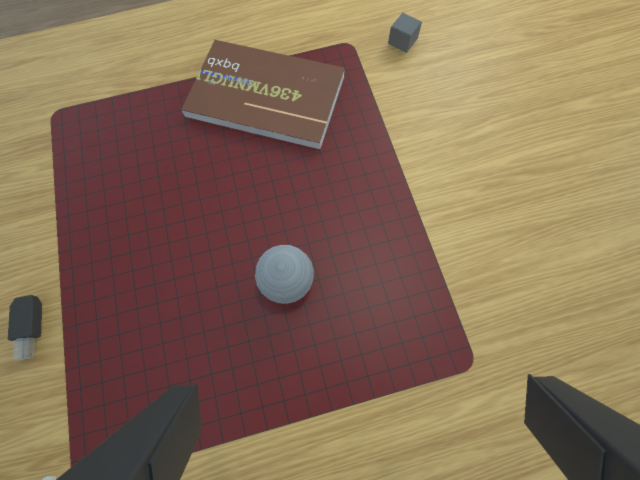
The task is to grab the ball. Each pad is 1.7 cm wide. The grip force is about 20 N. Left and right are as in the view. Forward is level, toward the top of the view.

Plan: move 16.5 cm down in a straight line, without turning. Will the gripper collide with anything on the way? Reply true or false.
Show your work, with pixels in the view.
Path of the gripper's tip: [361, 402] to [343, 387]
Height above the table: 18.2 cm to 1.6 cm
Nothing is in the way.
Answer: false
